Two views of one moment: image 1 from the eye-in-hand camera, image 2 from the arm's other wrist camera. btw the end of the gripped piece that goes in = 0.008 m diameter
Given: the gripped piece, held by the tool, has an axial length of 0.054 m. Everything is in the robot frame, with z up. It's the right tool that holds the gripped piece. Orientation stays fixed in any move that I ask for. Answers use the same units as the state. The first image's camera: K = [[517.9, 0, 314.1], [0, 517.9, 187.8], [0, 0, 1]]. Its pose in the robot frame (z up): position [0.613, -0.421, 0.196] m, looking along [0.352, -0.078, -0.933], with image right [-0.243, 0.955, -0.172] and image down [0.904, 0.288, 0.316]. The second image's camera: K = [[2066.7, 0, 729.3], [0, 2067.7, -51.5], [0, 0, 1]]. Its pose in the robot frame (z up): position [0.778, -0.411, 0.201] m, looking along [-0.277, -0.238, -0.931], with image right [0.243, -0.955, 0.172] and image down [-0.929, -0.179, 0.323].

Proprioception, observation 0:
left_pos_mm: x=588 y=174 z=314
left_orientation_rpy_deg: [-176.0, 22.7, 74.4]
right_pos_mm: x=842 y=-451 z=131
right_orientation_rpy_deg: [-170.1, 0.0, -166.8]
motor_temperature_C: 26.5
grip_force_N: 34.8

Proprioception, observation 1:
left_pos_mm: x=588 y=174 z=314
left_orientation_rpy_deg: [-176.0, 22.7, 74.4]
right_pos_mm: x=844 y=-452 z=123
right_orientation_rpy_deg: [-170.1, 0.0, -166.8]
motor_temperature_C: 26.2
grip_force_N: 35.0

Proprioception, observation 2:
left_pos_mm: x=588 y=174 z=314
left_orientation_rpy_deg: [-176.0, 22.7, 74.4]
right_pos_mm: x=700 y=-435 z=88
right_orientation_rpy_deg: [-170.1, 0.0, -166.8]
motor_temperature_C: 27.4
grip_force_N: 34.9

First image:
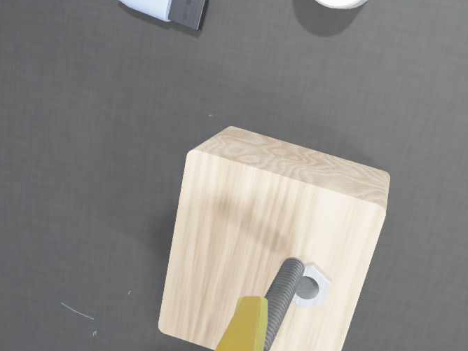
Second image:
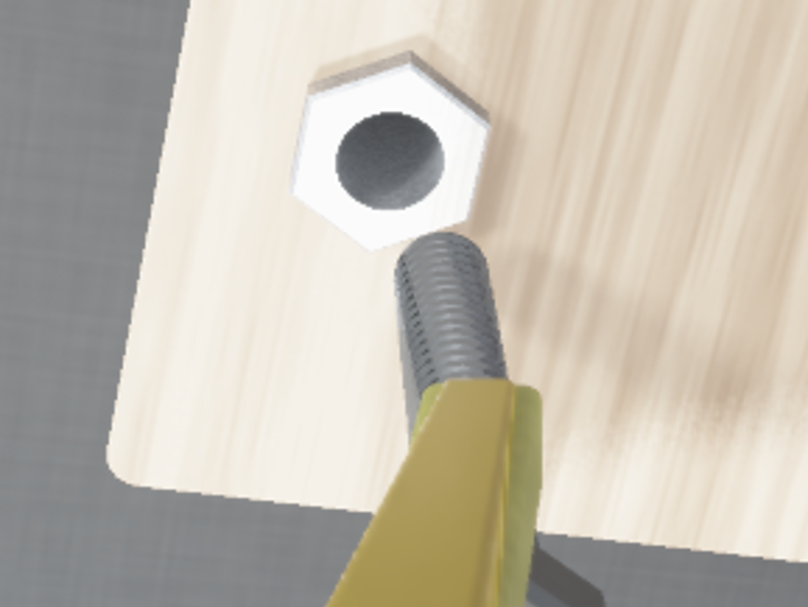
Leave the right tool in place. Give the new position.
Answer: x=700 y=-435 z=88
